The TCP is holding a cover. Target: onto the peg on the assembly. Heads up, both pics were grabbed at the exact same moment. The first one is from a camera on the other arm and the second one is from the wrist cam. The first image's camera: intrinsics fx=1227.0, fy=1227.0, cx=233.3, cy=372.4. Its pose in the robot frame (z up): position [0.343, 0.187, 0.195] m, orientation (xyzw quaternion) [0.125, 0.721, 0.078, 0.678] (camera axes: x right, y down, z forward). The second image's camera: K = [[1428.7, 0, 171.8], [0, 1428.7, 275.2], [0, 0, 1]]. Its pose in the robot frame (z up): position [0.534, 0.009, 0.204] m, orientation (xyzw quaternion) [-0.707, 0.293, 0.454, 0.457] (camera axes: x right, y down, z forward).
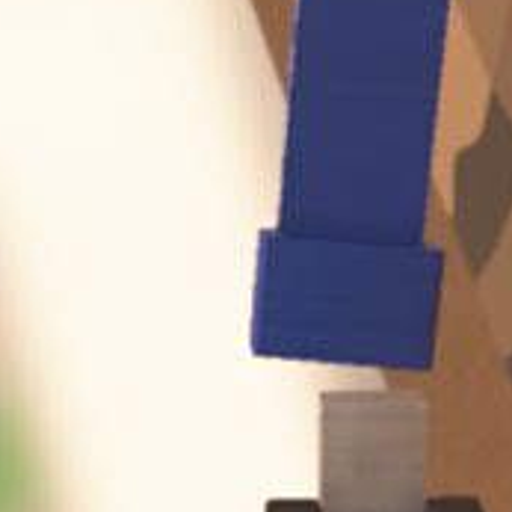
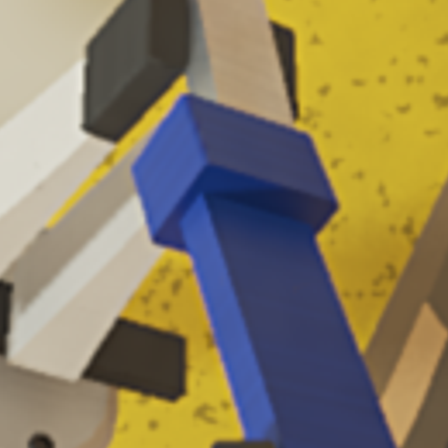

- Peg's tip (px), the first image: (371, 397)
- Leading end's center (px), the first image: (336, 354)
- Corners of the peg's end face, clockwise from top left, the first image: (317, 391), (419, 390), (427, 403), (321, 404)
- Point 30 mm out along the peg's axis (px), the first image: (378, 132)
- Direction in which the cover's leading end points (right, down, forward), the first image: [-0.08, 0.98, 0.18]
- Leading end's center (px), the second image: (221, 151)
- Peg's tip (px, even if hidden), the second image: (245, 133)
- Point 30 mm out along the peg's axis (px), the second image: (280, 305)
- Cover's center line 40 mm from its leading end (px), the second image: (305, 394)
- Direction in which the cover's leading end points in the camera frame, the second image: [-0.20, -0.71, 0.67]
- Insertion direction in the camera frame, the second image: [-0.10, -0.73, 0.68]
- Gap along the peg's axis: 5.1 mm
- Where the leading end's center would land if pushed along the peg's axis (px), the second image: (216, 124)
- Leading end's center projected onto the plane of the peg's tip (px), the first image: (335, 398)
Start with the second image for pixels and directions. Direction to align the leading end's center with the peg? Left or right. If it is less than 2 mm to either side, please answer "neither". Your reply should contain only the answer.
Right
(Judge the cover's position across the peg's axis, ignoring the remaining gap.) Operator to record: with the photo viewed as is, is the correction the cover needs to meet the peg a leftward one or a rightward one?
Rightward
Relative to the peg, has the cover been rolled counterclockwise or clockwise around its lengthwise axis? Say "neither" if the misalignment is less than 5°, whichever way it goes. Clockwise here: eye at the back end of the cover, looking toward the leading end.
neither
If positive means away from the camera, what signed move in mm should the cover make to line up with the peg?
+2.5 mm
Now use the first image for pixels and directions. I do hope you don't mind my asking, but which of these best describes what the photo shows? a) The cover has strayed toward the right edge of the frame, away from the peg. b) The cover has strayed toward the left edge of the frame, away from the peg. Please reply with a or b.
b
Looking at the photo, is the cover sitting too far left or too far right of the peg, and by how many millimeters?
Too far left, 4.2 mm
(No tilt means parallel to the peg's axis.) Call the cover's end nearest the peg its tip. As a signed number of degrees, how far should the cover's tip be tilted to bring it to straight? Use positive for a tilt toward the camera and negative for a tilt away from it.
-4°
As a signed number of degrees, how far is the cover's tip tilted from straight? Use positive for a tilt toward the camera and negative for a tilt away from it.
+4°
